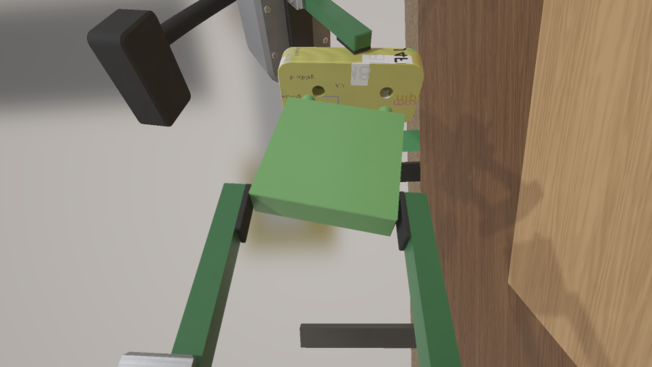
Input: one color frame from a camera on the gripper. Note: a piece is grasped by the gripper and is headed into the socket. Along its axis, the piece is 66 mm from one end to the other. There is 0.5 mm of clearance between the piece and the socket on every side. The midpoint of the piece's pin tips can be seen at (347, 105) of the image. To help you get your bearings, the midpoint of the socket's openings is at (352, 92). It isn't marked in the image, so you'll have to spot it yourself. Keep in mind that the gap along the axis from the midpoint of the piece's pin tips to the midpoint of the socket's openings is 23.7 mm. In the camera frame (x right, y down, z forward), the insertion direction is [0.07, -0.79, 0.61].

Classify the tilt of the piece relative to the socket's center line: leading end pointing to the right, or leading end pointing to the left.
right
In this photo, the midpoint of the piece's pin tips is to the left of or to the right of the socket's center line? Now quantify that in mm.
left, 2 mm
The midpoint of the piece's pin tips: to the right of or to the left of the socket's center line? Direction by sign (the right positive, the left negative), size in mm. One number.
-2
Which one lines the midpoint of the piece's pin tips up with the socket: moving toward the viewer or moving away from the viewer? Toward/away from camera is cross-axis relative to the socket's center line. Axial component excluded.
away
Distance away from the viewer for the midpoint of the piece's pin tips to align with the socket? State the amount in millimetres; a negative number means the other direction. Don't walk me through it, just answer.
9
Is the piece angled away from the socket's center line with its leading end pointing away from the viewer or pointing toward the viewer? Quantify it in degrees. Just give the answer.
toward, 1.7°
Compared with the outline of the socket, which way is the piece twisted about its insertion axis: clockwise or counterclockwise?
It's twisted clockwise.
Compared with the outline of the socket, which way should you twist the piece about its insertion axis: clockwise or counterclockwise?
Twist it counterclockwise.
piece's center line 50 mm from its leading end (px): (328, 182)
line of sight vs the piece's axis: 40.2°
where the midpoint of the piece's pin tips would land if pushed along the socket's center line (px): (348, 78)
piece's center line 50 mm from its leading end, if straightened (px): (343, 181)
